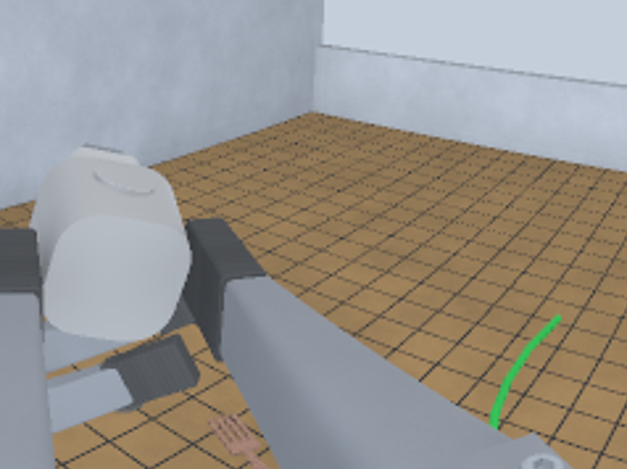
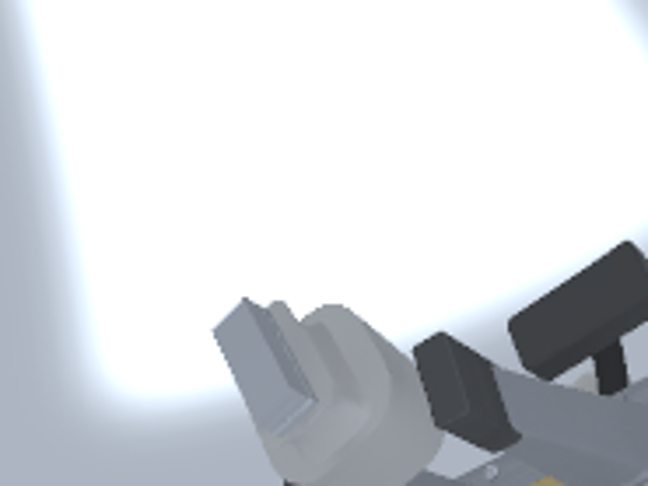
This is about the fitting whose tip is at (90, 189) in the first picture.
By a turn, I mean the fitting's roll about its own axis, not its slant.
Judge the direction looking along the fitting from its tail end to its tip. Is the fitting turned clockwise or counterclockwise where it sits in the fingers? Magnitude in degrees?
clockwise, 14°
